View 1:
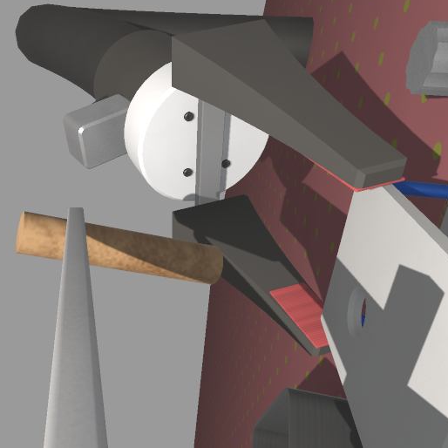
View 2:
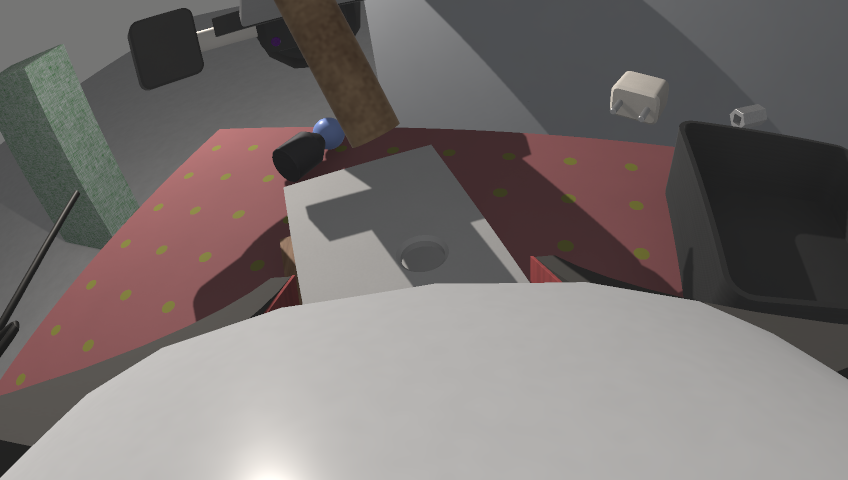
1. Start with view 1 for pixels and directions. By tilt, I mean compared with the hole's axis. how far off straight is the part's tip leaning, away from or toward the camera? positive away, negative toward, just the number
+27°

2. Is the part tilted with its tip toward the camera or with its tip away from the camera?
It's tilted 27° with its tip away from the camera.

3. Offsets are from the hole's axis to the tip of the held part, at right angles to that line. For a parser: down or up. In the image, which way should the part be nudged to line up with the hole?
down

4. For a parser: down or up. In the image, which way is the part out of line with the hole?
up

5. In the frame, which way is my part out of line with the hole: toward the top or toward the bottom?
top

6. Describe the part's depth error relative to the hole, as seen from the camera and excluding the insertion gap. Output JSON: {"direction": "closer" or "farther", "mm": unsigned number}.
{"direction": "closer", "mm": 1.0}

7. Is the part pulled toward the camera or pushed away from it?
pulled
